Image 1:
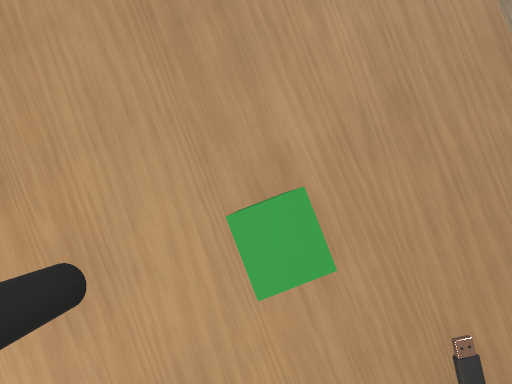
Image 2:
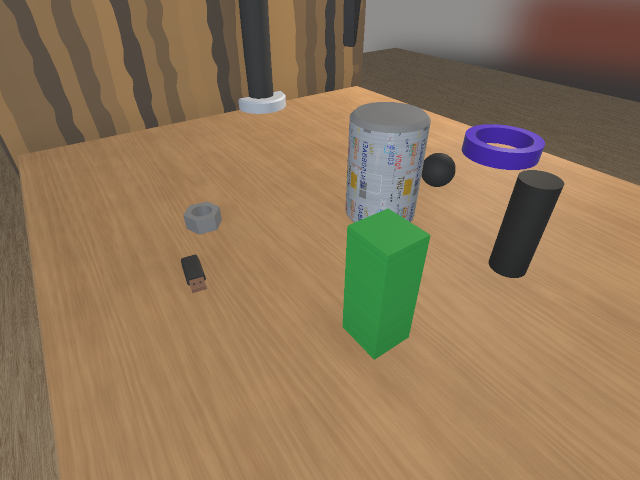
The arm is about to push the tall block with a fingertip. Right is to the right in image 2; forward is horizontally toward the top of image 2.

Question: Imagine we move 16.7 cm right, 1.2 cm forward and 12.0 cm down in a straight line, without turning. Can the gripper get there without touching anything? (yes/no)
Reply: no
